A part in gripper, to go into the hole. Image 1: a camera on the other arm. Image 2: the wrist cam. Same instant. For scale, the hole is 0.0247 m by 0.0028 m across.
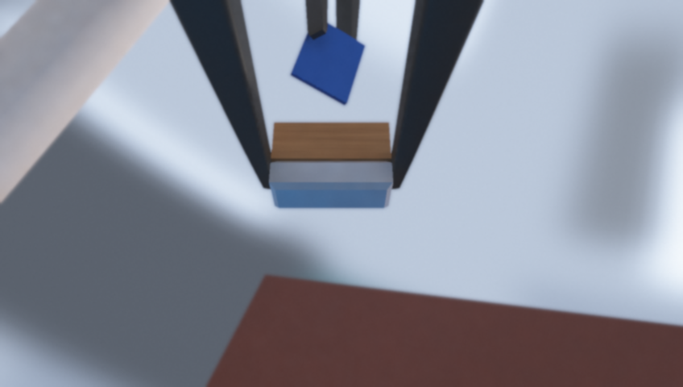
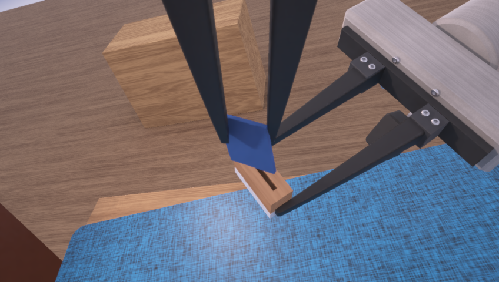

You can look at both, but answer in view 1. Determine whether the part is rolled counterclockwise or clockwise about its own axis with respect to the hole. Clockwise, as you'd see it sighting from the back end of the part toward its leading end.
counterclockwise
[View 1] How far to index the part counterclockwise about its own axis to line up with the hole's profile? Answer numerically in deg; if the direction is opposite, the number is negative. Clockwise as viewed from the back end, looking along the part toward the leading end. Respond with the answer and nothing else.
-28
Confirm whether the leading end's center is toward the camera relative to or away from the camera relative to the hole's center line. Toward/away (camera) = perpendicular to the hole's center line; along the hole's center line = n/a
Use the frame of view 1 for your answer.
away
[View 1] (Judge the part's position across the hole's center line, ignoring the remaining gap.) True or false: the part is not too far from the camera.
False
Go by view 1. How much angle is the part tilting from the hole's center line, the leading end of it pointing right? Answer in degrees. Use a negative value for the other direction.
-14
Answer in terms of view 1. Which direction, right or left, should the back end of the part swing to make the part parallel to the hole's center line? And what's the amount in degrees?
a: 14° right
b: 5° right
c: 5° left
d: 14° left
d
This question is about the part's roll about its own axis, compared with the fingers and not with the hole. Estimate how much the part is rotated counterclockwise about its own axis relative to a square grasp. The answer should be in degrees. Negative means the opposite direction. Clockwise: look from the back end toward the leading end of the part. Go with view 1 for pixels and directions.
-29
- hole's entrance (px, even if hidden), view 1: (331, 136)
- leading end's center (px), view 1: (318, 89)
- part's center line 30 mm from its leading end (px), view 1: (338, 35)
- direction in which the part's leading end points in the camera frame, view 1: [-0.25, 0.84, -0.49]
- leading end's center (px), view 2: (253, 165)
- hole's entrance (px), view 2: (262, 172)
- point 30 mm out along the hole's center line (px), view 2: (262, 146)
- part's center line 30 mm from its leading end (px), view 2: (242, 122)
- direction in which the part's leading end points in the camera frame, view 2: [0.17, 0.67, 0.73]
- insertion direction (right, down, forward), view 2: [0.03, 0.51, 0.86]
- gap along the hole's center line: 28.3 mm
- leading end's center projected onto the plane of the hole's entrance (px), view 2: (253, 188)
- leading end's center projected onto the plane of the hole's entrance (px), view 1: (317, 152)
